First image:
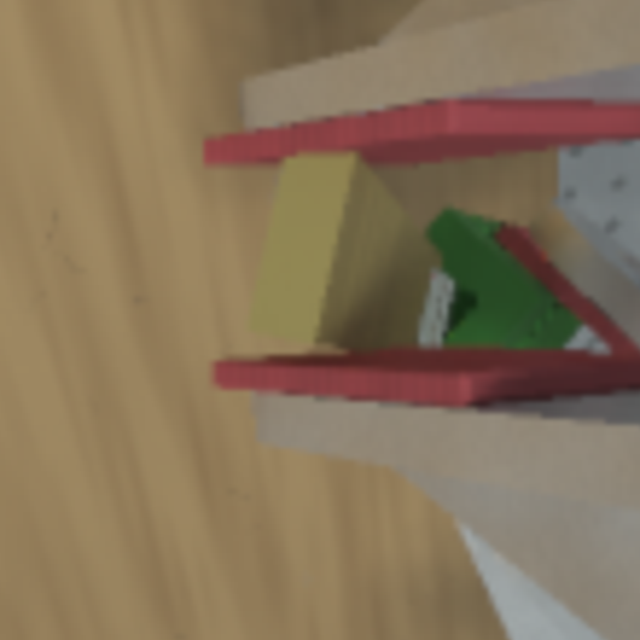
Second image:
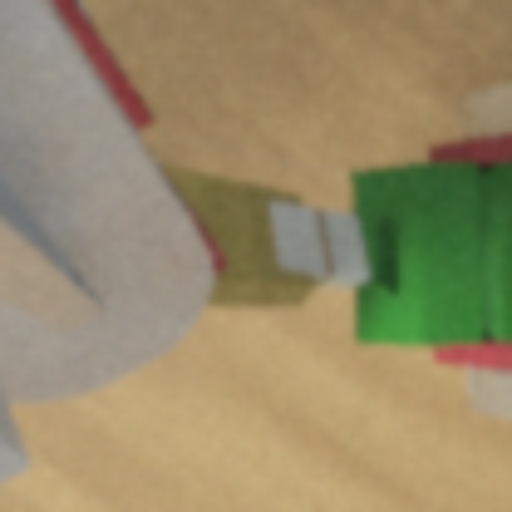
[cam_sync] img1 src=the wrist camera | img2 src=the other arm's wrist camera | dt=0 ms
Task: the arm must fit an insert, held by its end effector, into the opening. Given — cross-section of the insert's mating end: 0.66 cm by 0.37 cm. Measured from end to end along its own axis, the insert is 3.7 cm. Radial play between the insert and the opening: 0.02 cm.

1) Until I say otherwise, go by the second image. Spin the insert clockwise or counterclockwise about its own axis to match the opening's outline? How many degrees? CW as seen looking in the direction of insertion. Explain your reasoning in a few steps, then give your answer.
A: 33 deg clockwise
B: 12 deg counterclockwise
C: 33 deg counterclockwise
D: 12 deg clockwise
Across its tip, its midline runs from x=347, y=225 to x=360, y=290
Matched to the opening, that would run from x=357, y=218 to x=350, y=296
So it's rolled about 33° counterclockwise
So: A
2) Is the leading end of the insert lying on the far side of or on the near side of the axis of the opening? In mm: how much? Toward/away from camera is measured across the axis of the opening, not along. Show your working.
The second image: tip at x=354, y=257, opening at x=384, y=256
The first image: tip at x=427, y=313, opening at x=437, y=313
Let g be the gap along the axis, d the offset away from the second image's camera, and s the offset downward in the second image
s ≈ 0.0 mm
In the second image it looks 2.5 mm out along the axis: 0.89 g + 0.46 d = 2.5
In the first image it looks 0.1 mm across the axis (down is positive): -0.6 d + 0.8 s = 0.1
Solving: g = 2.9 mm, d = -0.2 mm
So: 0.2 mm to the near side
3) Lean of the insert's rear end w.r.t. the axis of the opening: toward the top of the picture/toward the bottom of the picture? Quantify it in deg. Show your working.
Tip at x=354, y=257
10 mm back along its center line: x=239, y=243
If it were straight, that would be at x=239, y=260
The difference has a component of 17.1 px toward the top of the picture
At about 12.67 px/mm, that's 17.1 / 12.67 = 1.3 mm
Its rear end leans asin(1.3 / 10) = 7° that way, so its tip points toward the bottom of the picture
So: 7 deg up
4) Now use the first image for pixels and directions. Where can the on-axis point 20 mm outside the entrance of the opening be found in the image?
x=356, y=305
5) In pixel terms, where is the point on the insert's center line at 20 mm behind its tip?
x=366, y=278
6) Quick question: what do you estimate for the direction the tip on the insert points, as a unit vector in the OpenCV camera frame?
[0.24, 0.17, 0.96]
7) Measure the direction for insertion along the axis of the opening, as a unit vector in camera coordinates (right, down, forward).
[0.33, 0.07, 0.94]
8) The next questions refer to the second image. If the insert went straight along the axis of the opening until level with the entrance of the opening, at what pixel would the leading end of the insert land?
x=385, y=256
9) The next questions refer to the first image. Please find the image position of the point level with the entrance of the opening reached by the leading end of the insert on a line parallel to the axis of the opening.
x=437, y=314
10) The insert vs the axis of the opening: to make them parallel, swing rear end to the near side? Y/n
No
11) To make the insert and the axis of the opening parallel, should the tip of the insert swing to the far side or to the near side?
Near side
